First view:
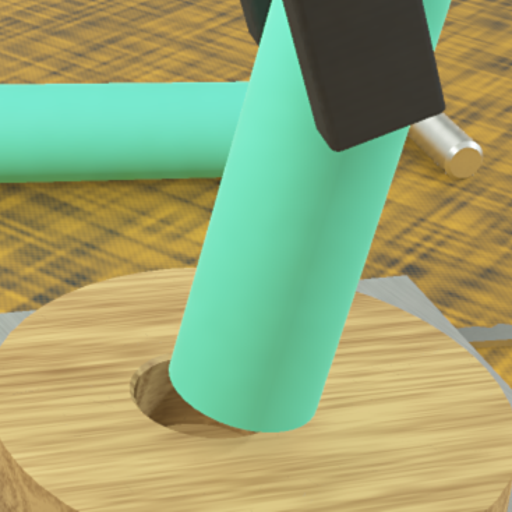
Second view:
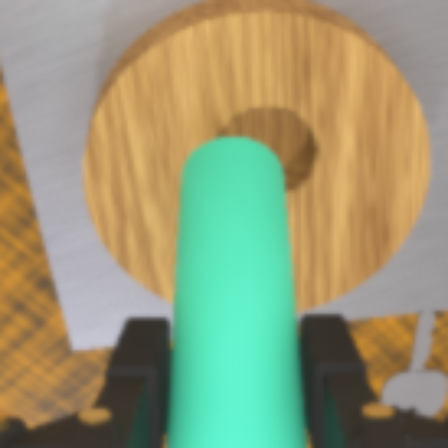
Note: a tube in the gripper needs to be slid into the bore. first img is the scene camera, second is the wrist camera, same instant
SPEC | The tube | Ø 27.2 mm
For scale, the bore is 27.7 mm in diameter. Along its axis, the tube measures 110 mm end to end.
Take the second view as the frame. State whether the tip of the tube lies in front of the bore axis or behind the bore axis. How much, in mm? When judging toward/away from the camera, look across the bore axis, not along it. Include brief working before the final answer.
The second view: tip at (232, 179), bore at (266, 155)
The first view: tip at (243, 385), bore at (209, 392)
Let g be the gap along the axis, d the offset away from the second view's camera, and s the offset to the right in the second view
s ≈ -10.1 mm
In the second view it looks 4.2 mm out along the axis: 0.46 g + 0.89 d + 0.04 s = 4.2
In the first view it looks 1.9 mm out along the axis: 0.84 g + 0.25 d + 0.47 s = 1.9
Solving: g = 7.5 mm, d = 1.3 mm
Answer: behind, 1.3 mm
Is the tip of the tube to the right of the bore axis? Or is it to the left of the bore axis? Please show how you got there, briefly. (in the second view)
Tip at (232, 179), bore at (266, 155)
Gap along the axis ≈ 7.5 mm
Pushed straight in, it lands at (230, 166)
Its miss has a component of 37.2 px to the left
Scale that way ≈ 3.68 px/mm
Offset = 37.2 / 3.68 = 10.1 mm
Answer: left
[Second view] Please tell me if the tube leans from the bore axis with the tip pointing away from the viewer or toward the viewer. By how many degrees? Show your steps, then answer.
Tip at (232, 179)
50 mm back along its center line: (234, 314)
If it were straight, that would be at (247, 289)
The difference has a component of 24.3 px away from the viewer
At about 3.66 px/mm, that's 24.3 / 3.66 = 6.6 mm
Its rear end leans asin(6.6 / 50) = 8° that way, so its tip points toward the viewer
Answer: toward, 8°
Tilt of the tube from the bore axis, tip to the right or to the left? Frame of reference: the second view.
right
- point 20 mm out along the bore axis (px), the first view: (219, 297)
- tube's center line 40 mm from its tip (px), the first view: (303, 189)
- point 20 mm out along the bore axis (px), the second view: (274, 190)
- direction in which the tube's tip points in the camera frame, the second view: [-0.02, -0.76, 0.65]
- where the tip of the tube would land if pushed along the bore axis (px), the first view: (239, 421)
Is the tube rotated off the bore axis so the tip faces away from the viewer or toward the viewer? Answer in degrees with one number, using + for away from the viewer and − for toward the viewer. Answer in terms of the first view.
0
